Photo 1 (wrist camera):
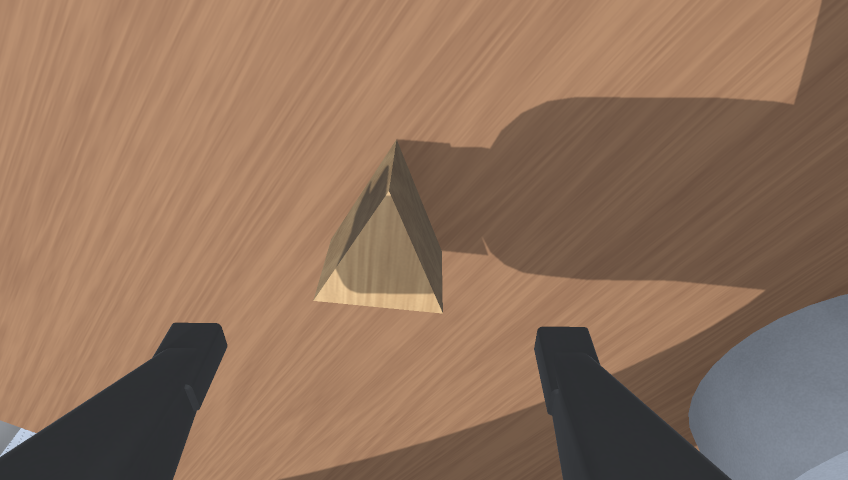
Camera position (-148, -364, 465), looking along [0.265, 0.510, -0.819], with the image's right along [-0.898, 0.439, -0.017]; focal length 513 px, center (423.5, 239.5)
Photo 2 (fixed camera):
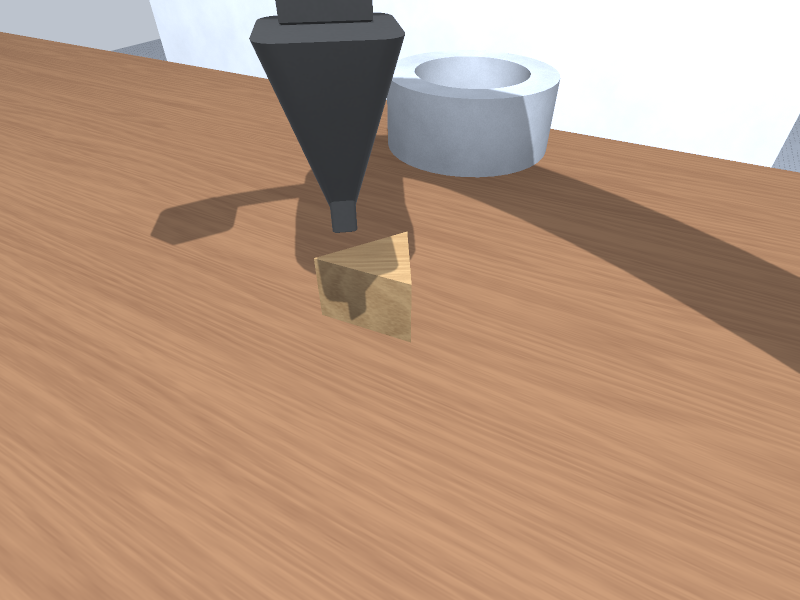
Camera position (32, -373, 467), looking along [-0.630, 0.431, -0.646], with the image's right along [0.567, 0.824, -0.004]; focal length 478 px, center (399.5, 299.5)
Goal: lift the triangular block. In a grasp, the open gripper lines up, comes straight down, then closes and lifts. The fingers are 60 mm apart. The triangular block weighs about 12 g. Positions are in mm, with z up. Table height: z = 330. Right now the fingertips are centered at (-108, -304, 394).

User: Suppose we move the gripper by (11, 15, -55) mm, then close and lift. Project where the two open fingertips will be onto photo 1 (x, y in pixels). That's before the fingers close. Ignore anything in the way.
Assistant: (289, 243) and (487, 245)

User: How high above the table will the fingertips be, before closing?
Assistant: 9 mm

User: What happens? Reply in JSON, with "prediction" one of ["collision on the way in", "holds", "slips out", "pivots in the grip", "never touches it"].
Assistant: {"prediction": "holds"}

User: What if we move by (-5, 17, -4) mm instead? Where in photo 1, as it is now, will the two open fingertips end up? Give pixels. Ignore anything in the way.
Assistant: (298, 363) and (577, 366)

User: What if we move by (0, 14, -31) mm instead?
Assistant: (300, 284) and (534, 286)

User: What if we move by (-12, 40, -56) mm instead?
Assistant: (393, 275) and (583, 277)

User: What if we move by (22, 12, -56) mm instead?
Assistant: (254, 250) and (449, 252)

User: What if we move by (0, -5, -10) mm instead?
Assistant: (227, 281) and (518, 284)

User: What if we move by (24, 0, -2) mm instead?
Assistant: (139, 360) and (423, 363)
